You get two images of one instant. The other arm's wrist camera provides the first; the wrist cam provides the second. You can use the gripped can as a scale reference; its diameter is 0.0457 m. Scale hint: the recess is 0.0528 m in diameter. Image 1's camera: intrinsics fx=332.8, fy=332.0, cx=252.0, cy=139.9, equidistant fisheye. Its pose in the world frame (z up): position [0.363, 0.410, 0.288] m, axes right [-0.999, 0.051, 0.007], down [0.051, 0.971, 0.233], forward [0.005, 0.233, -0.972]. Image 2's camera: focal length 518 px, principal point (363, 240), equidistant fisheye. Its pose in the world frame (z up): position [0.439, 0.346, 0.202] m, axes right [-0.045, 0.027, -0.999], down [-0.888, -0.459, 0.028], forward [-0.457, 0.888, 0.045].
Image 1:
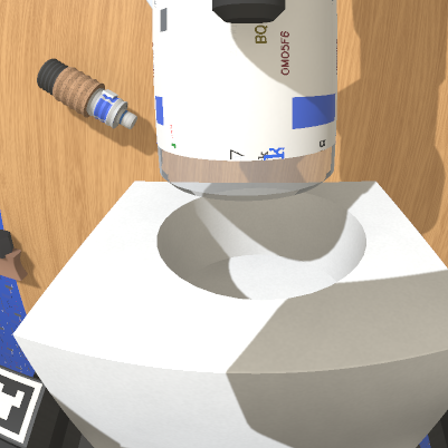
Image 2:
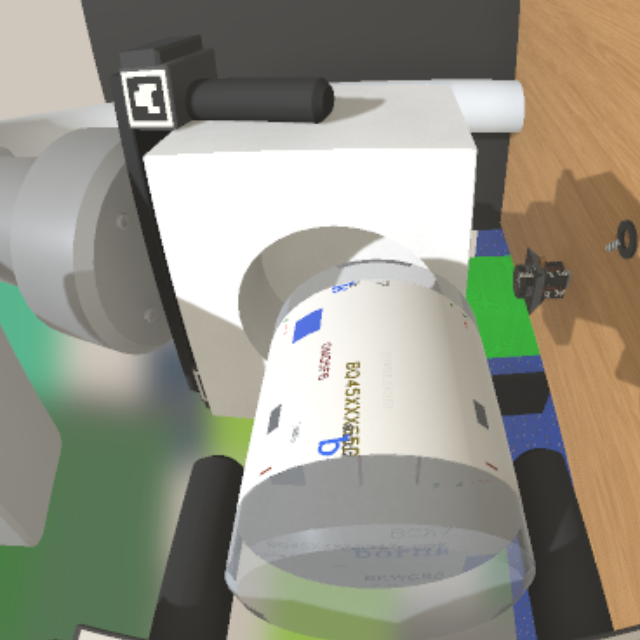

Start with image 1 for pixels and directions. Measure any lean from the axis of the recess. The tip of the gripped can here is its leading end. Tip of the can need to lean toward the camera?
No
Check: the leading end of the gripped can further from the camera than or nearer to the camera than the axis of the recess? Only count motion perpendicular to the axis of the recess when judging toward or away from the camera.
Further
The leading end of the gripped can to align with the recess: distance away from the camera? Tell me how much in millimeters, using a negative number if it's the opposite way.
-10
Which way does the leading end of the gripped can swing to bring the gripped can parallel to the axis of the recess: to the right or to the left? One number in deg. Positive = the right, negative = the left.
-1
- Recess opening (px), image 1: (261, 229)
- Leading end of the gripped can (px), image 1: (247, 170)
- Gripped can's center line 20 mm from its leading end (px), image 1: (245, 95)
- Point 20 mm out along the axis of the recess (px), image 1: (262, 154)
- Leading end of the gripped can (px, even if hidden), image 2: (376, 340)
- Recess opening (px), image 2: (340, 318)
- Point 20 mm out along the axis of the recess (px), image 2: (331, 375)
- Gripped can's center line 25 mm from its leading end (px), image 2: (377, 425)
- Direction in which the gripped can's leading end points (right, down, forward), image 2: [0.01, -0.49, 0.87]
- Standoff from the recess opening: 12 mm
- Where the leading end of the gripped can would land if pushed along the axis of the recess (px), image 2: (378, 307)
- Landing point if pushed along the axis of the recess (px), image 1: (247, 211)
